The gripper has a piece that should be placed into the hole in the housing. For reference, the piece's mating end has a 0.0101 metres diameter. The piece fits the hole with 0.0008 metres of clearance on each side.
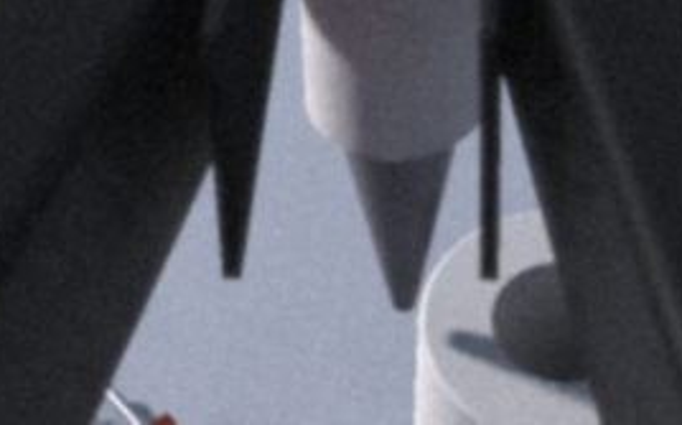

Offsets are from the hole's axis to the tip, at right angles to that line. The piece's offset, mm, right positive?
-12.9 mm
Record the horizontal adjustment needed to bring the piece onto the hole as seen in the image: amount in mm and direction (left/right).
12.9 mm right
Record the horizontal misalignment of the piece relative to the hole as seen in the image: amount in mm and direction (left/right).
12.9 mm left
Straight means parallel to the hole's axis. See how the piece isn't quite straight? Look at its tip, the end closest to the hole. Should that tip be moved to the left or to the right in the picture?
Left
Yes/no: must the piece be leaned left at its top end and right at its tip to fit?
no
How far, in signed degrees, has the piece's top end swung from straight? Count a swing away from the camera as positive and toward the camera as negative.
+5°
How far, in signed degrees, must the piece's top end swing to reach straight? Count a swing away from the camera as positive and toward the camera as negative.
-5°
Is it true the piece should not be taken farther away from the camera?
No
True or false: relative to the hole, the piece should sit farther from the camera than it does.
True
